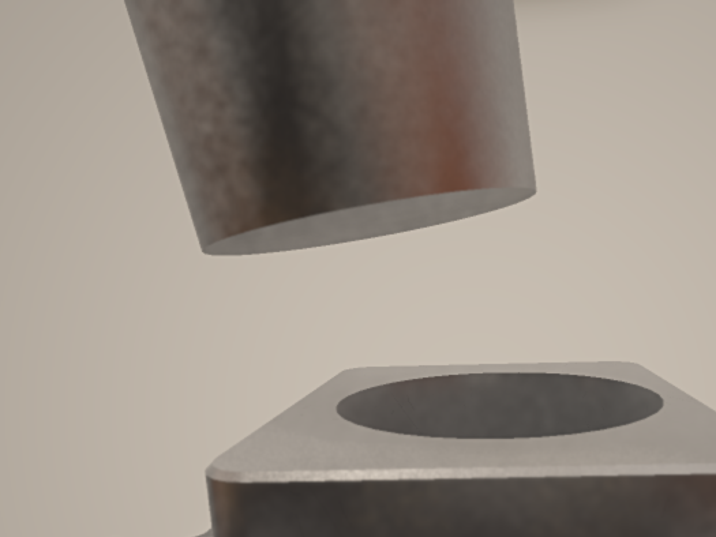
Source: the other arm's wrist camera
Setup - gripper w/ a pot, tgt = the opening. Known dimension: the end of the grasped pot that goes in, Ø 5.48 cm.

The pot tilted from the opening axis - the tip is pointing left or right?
right
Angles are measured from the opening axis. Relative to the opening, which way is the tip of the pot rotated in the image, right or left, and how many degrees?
Right, 9 degrees
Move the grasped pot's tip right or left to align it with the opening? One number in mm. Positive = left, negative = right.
-20
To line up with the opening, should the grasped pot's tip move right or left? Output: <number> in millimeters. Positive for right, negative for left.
20
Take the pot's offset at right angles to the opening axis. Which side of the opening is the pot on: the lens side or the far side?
the lens side
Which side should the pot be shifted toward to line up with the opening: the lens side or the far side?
the far side
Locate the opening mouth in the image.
(498, 397)
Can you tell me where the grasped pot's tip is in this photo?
(374, 224)
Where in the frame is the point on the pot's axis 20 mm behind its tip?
(347, 97)
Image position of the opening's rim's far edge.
(486, 372)
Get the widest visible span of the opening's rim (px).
325
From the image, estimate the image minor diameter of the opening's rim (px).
66
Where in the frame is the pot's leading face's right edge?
(534, 194)
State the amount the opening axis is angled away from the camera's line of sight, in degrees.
79
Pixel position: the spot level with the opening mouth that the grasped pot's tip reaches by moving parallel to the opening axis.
(384, 404)
